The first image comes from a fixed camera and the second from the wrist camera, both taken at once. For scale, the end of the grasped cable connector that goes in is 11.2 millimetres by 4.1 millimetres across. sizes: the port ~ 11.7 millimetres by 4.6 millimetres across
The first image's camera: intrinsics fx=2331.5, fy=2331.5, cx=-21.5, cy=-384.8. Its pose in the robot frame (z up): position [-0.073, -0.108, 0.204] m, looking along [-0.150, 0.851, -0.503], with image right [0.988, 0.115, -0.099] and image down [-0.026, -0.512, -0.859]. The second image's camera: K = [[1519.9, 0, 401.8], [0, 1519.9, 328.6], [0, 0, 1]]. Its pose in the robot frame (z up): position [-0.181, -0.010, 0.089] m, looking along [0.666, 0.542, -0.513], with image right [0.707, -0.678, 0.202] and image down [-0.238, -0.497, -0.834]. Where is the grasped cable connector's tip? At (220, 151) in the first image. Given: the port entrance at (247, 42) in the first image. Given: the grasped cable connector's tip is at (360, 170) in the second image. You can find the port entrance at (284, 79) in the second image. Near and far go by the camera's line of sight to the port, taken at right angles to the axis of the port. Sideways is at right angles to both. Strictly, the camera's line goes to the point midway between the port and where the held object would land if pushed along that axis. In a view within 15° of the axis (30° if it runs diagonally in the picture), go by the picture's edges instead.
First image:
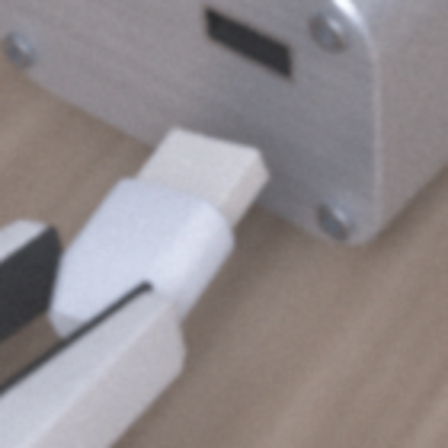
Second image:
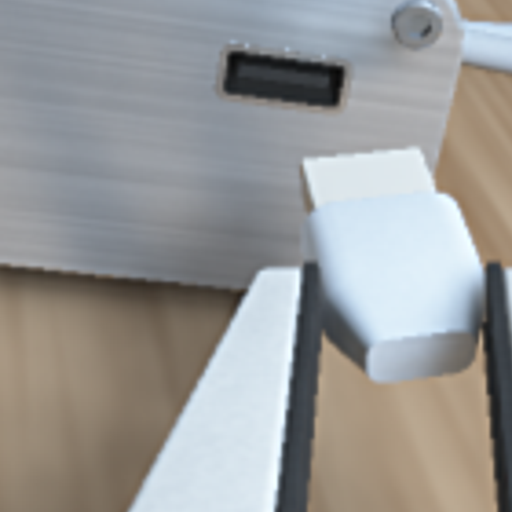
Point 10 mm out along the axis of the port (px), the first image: (191, 92)
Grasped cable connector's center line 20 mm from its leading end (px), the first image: (119, 290)
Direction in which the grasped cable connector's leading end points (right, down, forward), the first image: [0.57, -0.56, 0.60]
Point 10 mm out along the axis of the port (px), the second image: (291, 123)
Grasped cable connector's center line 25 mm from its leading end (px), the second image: (419, 349)
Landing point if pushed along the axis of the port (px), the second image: (345, 109)
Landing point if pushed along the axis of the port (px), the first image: (296, 81)

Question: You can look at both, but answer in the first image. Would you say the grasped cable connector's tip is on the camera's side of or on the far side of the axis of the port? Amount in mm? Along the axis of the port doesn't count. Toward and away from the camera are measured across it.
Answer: Camera's side, 2 mm

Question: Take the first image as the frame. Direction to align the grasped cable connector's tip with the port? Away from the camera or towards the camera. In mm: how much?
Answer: Away, 2 mm

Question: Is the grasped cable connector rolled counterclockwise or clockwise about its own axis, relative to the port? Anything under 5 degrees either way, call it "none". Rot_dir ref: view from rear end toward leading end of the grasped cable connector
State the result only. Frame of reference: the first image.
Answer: Counterclockwise

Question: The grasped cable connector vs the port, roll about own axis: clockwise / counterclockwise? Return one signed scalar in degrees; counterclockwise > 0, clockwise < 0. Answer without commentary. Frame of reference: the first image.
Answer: 12

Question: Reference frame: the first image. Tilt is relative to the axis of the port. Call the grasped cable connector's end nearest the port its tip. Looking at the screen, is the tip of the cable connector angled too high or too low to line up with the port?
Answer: Too high

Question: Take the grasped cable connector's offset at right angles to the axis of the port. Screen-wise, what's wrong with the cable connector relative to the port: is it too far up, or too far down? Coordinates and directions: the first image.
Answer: It's too far down on the screen.

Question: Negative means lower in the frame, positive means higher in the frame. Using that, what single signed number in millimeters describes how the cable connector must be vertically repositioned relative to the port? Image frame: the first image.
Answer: +7 mm
